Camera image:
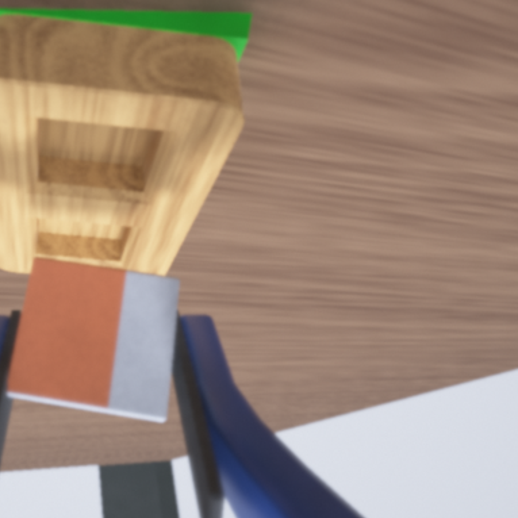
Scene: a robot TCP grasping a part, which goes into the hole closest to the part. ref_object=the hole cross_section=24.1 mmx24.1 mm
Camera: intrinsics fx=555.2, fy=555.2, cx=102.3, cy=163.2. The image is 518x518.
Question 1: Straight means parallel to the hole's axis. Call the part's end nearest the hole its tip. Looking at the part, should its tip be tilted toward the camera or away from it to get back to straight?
away

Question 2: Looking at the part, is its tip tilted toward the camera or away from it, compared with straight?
toward

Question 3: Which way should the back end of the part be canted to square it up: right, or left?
It should be canted right.

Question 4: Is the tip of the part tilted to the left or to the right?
The tip is tilted to the right.

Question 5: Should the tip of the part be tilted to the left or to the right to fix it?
The tip should be tilted to the left.

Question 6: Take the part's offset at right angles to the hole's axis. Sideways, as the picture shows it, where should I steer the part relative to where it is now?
Further left

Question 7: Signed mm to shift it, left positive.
3.5 mm

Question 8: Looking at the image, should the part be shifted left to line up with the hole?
Yes

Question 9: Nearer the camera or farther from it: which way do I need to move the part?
Farther from it.

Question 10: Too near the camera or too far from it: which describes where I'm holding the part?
Too near the camera.

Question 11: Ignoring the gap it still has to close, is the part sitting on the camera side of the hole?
Yes
